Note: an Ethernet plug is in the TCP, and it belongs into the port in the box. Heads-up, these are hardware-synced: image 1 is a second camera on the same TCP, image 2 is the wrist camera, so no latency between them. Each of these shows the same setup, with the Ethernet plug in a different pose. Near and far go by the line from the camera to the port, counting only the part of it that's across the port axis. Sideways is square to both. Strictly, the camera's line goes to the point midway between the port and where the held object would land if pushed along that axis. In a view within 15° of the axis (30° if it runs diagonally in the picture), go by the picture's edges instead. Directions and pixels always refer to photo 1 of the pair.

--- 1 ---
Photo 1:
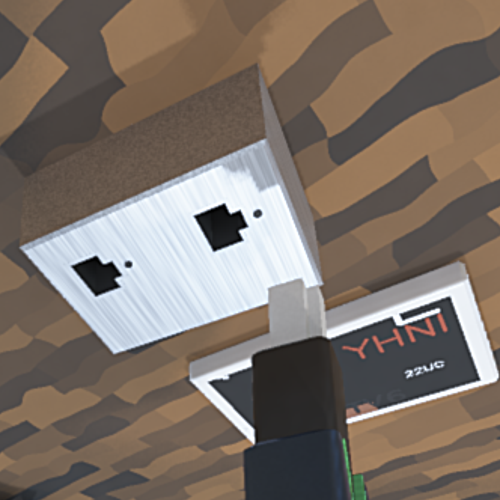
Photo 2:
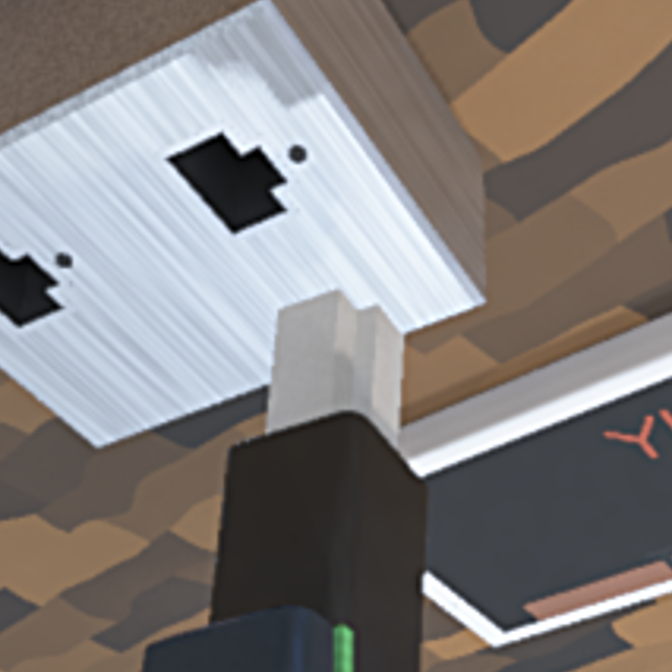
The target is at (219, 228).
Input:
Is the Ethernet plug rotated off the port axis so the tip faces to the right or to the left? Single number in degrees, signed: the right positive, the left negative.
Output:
2

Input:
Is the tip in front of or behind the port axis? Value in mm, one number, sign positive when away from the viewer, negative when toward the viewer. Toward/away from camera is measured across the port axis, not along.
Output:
-1.3

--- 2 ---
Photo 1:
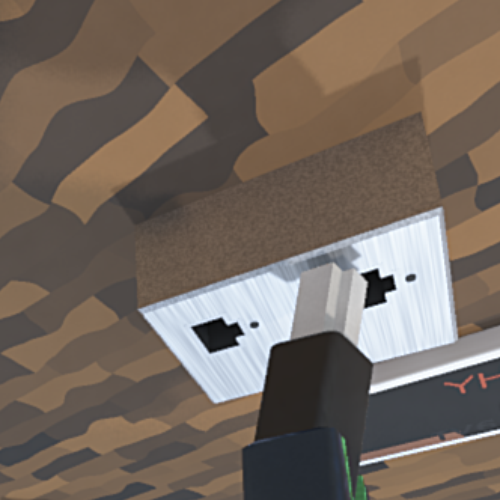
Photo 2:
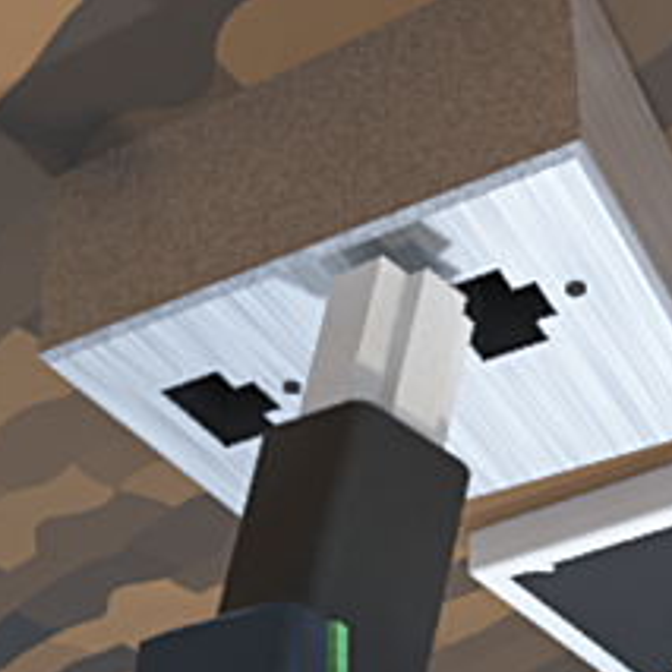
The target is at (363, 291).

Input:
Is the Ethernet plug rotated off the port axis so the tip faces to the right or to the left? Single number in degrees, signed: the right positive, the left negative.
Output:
15

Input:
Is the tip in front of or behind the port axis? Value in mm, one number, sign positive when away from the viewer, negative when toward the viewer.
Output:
-9.0

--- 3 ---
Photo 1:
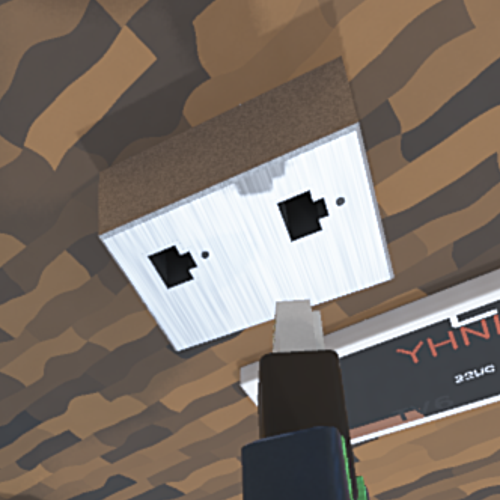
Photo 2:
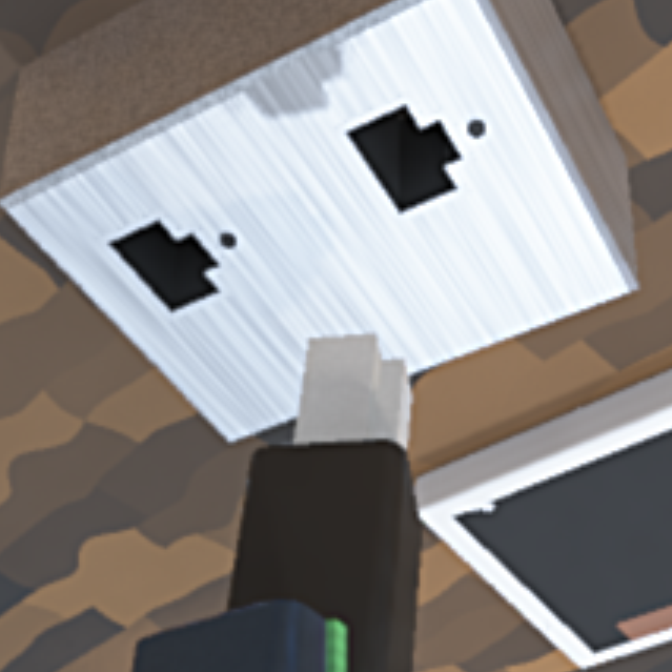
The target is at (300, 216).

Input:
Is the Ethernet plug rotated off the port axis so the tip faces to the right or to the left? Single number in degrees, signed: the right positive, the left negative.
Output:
2

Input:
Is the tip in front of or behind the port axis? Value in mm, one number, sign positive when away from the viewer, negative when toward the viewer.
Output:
0.5

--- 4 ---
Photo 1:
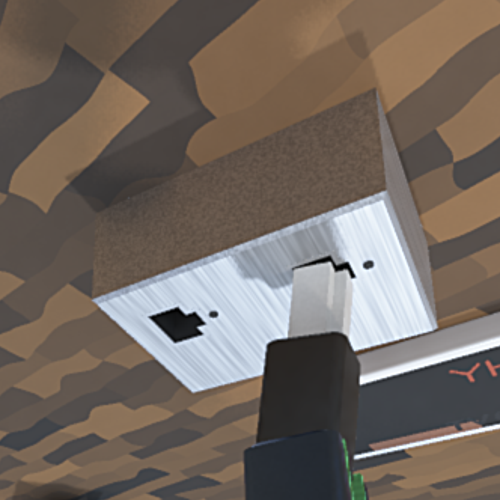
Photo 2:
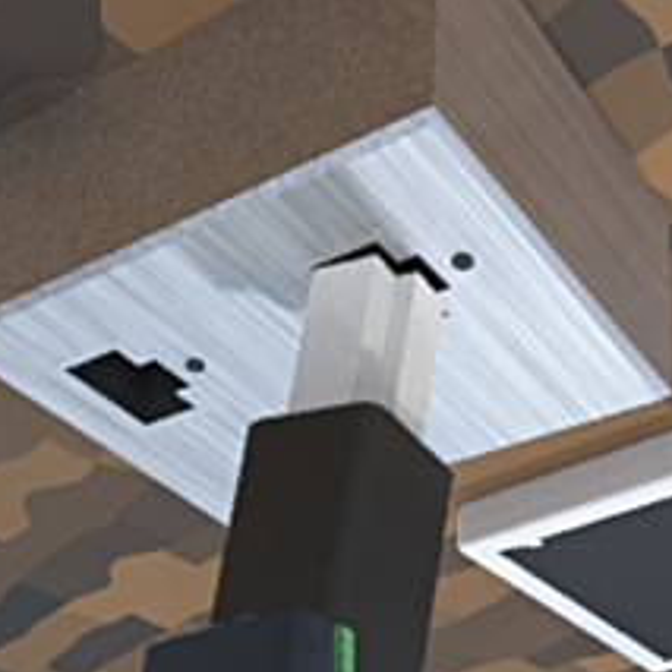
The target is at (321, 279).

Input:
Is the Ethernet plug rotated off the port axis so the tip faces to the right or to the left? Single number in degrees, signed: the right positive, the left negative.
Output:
7

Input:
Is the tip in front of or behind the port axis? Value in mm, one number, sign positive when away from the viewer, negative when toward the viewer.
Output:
0.0

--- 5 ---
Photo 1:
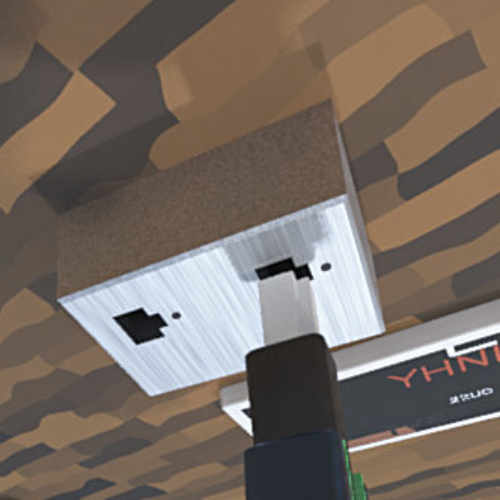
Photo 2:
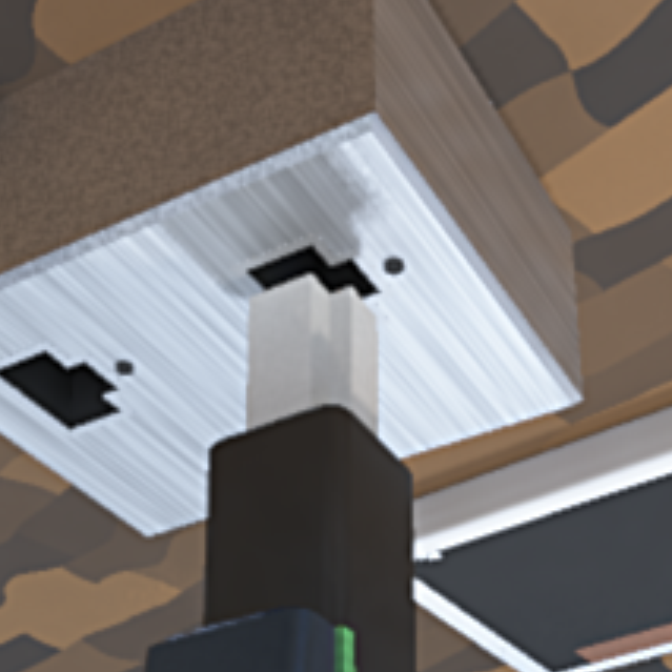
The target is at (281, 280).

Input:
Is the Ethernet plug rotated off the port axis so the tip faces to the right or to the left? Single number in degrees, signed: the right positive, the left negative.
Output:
0

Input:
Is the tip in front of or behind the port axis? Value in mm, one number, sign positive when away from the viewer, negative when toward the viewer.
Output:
0.0

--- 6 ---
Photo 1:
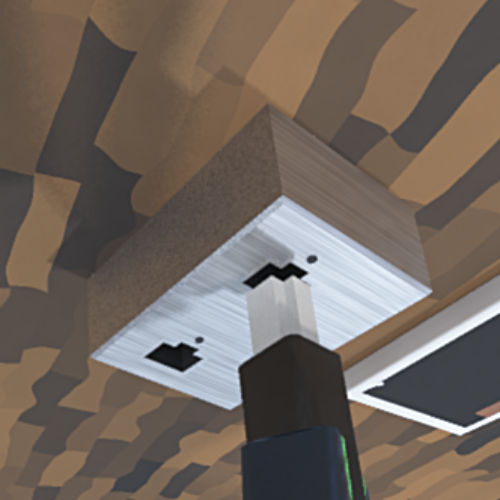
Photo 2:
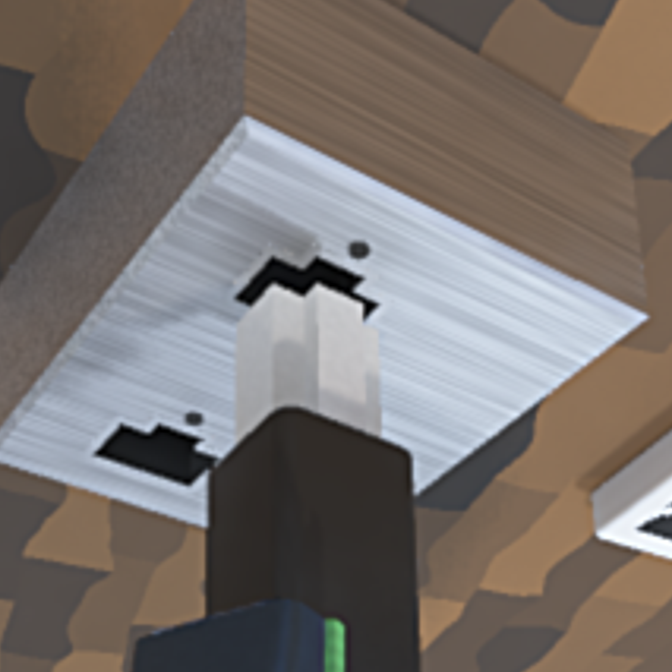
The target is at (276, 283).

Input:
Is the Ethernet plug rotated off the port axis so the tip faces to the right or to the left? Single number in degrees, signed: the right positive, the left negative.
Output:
0

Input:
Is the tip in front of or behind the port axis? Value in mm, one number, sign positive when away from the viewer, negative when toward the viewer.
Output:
-0.2
